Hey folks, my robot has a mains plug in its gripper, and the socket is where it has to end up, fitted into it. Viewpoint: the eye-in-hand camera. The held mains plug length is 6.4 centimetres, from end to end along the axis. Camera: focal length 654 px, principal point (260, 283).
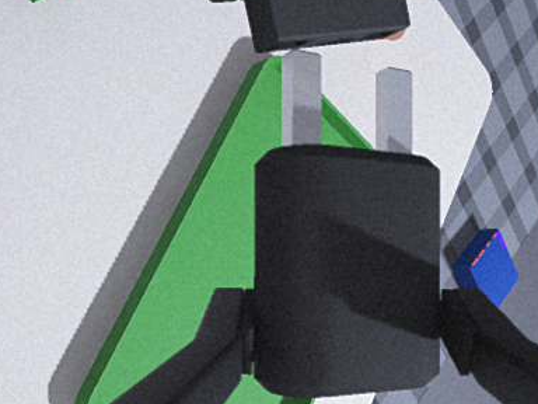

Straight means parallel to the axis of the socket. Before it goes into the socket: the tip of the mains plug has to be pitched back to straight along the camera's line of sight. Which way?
Toward the lens
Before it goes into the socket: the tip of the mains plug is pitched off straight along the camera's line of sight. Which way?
Away from the lens
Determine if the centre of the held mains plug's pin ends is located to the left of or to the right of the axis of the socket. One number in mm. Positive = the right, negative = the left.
2
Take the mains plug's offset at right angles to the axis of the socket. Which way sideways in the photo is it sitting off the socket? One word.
right
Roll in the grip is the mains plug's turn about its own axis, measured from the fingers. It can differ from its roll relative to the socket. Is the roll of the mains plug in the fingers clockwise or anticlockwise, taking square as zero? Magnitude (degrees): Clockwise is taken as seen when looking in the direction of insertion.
clockwise, 28°
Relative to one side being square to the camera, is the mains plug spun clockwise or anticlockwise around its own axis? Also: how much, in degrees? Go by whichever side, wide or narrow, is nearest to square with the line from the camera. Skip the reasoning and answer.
clockwise, 35°
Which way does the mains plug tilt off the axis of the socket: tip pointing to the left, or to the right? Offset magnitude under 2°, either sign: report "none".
right
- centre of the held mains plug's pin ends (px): (349, 62)
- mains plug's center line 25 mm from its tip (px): (349, 189)
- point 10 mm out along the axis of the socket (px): (346, 90)
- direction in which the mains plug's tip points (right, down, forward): [0.00, -1.00, -0.01]
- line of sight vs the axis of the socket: 79°
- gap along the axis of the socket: 5 mm
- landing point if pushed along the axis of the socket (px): (344, 35)
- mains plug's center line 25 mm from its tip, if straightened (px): (374, 187)
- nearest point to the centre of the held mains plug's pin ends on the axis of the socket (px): (341, 66)
